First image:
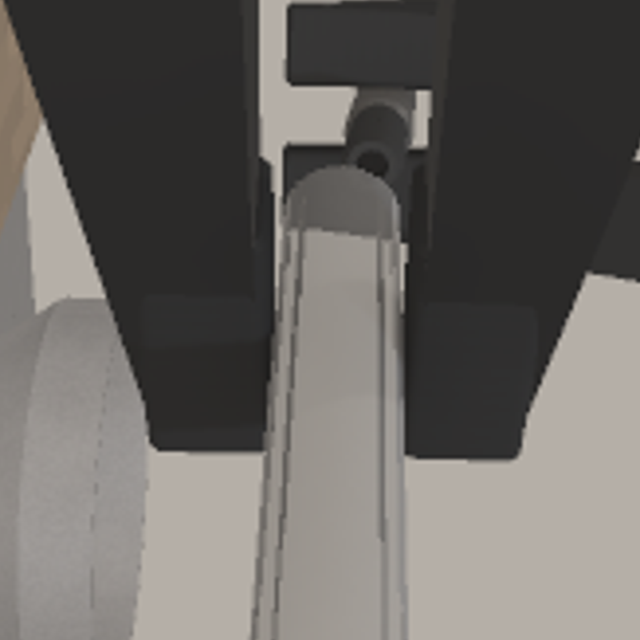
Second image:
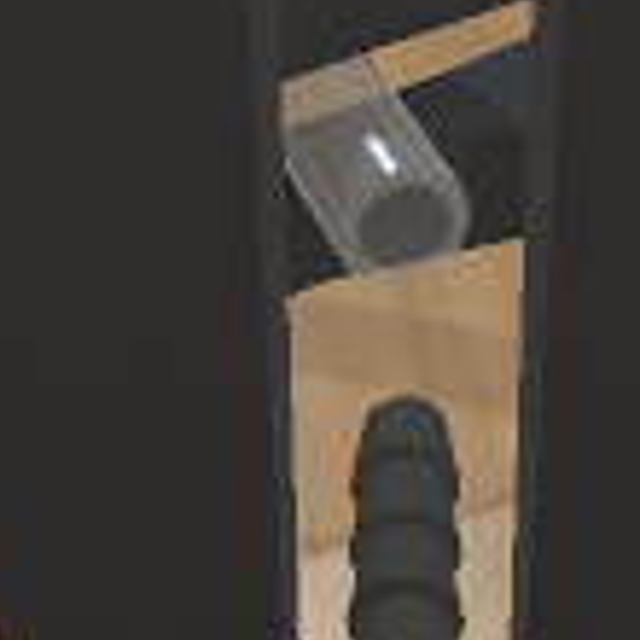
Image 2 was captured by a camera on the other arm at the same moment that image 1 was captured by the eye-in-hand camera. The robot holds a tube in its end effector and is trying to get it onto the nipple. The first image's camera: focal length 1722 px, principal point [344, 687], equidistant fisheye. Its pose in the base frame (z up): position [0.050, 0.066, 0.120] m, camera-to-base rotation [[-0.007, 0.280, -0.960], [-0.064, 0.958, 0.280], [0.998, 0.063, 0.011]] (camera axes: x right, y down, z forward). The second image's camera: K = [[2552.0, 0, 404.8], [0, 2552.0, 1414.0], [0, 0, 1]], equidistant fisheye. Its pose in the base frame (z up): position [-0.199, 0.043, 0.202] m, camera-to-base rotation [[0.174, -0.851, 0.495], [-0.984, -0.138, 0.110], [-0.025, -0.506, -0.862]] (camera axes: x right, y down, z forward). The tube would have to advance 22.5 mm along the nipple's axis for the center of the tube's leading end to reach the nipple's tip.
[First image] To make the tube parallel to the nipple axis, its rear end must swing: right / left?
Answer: left
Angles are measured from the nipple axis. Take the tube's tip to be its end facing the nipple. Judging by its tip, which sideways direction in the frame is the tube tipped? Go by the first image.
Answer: Left
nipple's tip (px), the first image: [372, 166]
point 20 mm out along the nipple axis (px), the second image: [405, 229]
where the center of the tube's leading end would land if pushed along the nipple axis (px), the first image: [354, 165]
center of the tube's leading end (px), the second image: [404, 228]
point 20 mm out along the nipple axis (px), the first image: [363, 208]
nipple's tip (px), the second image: [405, 429]
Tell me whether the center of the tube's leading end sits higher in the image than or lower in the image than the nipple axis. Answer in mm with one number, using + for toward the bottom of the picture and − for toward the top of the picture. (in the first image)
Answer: 0.0
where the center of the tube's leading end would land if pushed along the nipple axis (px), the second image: [404, 452]
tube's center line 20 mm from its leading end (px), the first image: [336, 374]
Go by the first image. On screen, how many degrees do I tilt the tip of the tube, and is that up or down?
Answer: 19°, down
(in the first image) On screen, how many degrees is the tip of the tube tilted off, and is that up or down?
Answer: 19°, up
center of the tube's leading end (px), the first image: [341, 213]
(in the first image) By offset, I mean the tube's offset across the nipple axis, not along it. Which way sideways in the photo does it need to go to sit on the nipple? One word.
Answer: right
